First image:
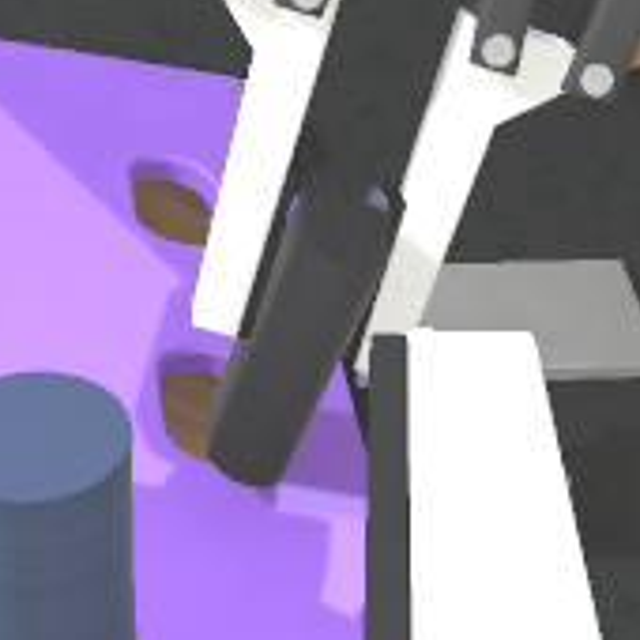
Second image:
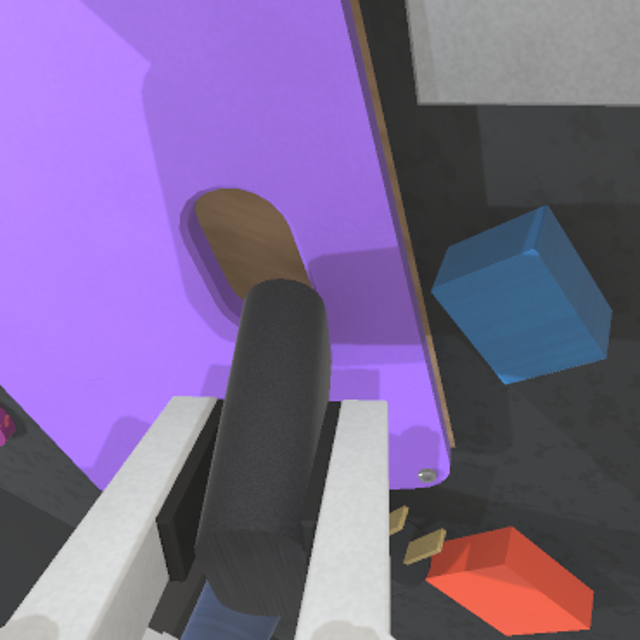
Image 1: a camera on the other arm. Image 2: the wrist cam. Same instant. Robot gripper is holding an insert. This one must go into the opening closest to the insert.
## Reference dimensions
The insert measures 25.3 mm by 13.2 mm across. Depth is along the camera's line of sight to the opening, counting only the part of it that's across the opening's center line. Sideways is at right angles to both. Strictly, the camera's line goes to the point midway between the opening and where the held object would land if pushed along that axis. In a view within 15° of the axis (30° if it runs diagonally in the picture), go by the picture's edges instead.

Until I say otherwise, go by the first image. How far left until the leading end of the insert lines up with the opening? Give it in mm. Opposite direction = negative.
+6.7
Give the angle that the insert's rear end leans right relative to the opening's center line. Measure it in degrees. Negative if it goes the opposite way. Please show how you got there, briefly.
Tip at [249, 430]
30 mm back along its center line: [315, 285]
If it were straight, that would be at [298, 277]
The difference has a component of 18.6 px right
At about 6.77 px/mm, that's 18.6 / 6.77 = 2.7 mm
Its rear end leans asin(2.7 / 30) = 5° that way, so its tip points left
So: +5
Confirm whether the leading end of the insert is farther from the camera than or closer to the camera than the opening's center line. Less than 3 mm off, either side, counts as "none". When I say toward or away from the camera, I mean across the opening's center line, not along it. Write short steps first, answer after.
The first image: tip at [249, 430], opening at [214, 403]
The second image: tip at [289, 336], opening at [253, 269]
Let g be the gap along the axis, d the offset away from the first image's camera, and s the offset to the right in the first image
s ≈ 6.7 mm
In the first image it looks -2.6 mm out along the axis: 0.79 g + 0.61 d - 0.01 s = -2.6
In the second image it looks 8.4 mm out along the axis: 0.66 g - 0.72 d - 0.22 s = 8.4
Solving: g = 4.3 mm, d = -9.8 mm
So: Closer
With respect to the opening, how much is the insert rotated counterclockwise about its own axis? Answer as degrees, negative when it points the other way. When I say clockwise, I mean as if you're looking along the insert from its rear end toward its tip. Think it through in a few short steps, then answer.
Across its tip, its midline runs from [209, 418] to [289, 442]
Matched to the opening, that would run from [209, 424] to [289, 437]
So it's rolled about 11° clockwise
So: -11
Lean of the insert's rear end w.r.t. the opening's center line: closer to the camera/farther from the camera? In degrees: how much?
1° closer
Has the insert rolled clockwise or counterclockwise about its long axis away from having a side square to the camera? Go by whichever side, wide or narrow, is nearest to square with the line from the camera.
Counterclockwise
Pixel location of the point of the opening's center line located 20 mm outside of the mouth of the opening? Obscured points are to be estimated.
[243, 305]
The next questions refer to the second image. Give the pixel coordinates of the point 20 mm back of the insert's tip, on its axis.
[278, 431]
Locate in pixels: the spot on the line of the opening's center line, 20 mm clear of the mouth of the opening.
[222, 356]
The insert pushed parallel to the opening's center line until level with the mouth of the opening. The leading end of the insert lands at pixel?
[294, 319]
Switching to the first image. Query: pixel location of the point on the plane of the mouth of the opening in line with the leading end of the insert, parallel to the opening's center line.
[243, 451]
